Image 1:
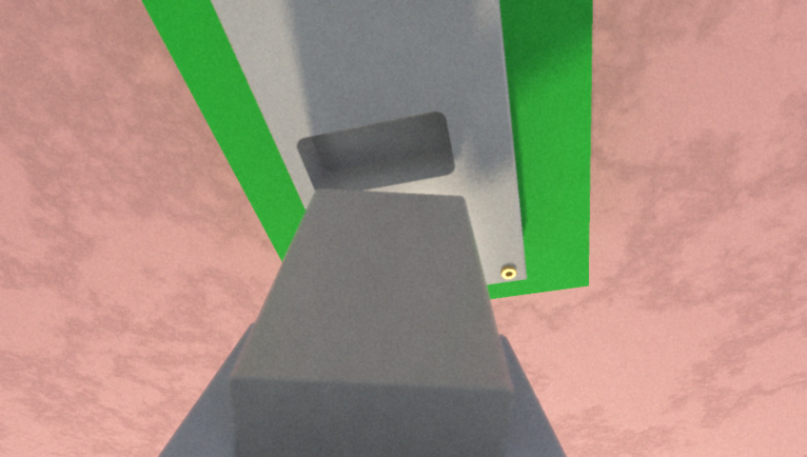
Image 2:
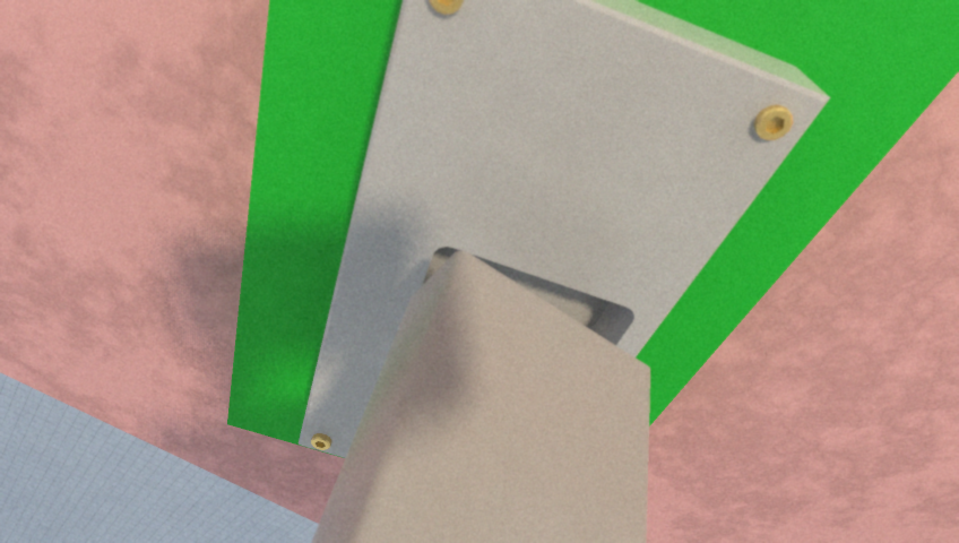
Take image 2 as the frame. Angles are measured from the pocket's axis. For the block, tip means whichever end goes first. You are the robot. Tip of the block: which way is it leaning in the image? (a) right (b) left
a
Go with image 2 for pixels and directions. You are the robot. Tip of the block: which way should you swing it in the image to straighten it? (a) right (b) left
b
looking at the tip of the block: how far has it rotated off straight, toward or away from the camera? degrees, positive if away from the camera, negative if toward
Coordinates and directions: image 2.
-10°
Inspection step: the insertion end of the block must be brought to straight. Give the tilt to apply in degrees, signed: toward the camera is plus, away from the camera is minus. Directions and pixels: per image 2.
-10°
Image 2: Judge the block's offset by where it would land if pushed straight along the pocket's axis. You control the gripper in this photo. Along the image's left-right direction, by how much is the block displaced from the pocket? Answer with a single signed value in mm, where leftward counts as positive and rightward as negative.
-1.7 mm
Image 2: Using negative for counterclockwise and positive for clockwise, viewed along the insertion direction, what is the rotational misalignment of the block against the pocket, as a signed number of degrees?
+16°
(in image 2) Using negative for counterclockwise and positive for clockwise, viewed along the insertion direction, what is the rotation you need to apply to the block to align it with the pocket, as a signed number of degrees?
-16°
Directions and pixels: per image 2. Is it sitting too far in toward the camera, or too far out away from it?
Too far in toward the camera
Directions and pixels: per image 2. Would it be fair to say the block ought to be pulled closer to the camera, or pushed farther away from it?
pushed
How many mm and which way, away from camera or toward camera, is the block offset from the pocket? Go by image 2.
9.7 mm toward the camera.
